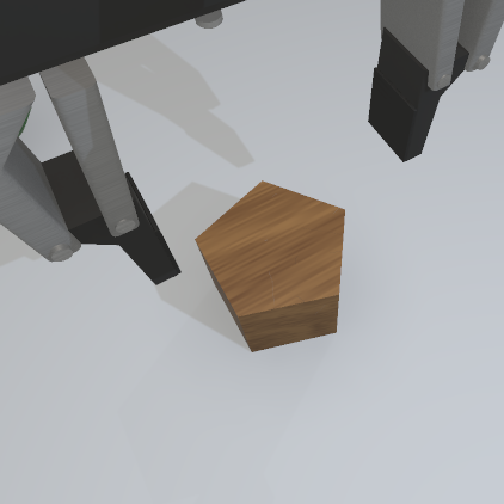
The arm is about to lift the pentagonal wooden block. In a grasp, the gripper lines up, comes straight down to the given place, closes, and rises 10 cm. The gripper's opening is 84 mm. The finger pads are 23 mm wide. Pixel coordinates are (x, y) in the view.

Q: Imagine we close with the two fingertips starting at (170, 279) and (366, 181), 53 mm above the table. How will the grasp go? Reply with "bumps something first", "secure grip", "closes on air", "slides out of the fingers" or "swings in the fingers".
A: closes on air
